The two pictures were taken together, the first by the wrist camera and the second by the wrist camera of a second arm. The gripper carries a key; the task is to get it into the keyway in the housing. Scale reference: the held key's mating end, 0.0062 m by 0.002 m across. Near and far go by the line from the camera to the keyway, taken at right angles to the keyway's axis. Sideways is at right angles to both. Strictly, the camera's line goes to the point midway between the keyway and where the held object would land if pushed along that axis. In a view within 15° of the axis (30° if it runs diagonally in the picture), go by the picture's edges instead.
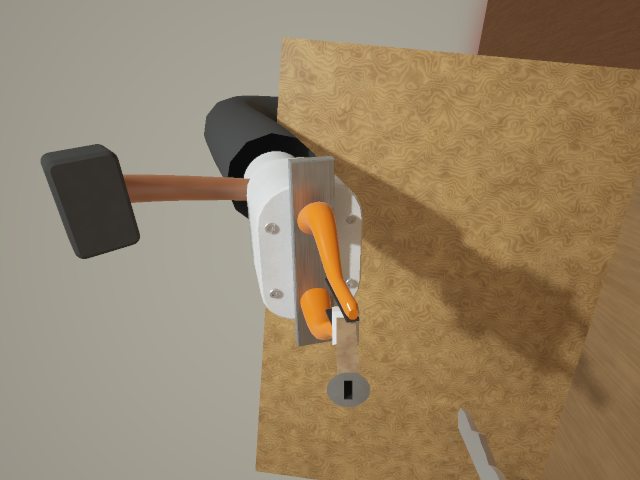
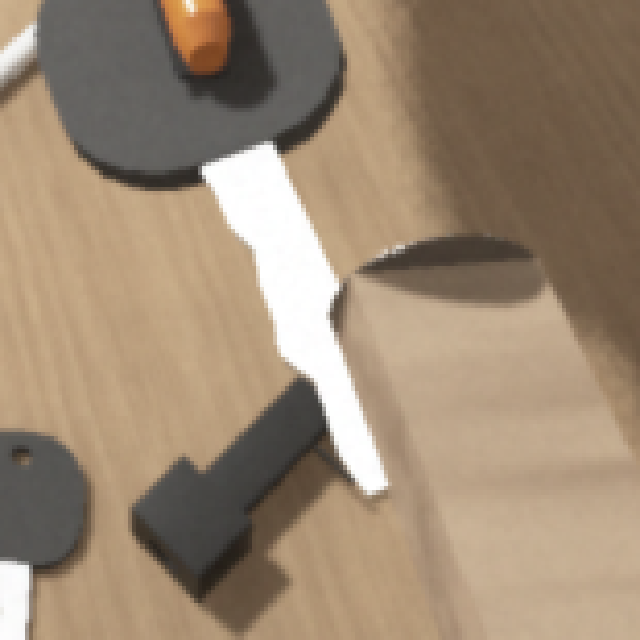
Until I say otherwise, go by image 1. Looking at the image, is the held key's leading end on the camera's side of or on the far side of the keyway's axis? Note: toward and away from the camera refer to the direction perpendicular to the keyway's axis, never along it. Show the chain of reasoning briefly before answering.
Image 1: tip at (462, 411), keyway at (348, 390)
Image 2: tip at (383, 493), keyway at (433, 298)
Let g be the gap along the axis, d the offset away from image 1's camera, and s the offset to the right in image 1
s ≈ 29.3 mm
In image 1 it looks 6.2 mm out along the axis: 0.66 g + 0.74 d - 0.13 s = 6.2
In image 2 it looks -10.9 mm out along the axis: 0.88 g - 0.27 d - 0.39 s = -10.9
Solving: g = 3.7 mm, d = 10.2 mm
So: far side
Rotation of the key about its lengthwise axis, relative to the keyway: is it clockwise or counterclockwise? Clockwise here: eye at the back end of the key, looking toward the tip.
clockwise
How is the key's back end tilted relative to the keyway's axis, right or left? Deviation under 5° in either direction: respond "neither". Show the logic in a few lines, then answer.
Tip at (462, 411)
20 mm back along its center line: (490, 471)
If it were straight, that would be at (487, 476)
The difference has a component of 4.2 px right
At about 4.52 px/mm, that's 4.2 / 4.52 = 0.9 mm
Its back end leans asin(0.9 / 20) = 3° that way, so its tip points left
So: neither
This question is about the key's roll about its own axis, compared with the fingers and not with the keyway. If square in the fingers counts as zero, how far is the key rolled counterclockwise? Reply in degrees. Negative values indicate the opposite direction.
-19
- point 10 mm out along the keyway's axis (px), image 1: (349, 417)
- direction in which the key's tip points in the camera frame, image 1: [0.00, -0.30, 0.96]
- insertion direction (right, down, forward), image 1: [0.03, -0.37, 0.93]
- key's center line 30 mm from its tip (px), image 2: (228, 145)
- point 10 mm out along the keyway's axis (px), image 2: (372, 150)
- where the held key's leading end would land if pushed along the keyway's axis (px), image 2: (403, 549)
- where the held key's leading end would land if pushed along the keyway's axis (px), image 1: (458, 401)
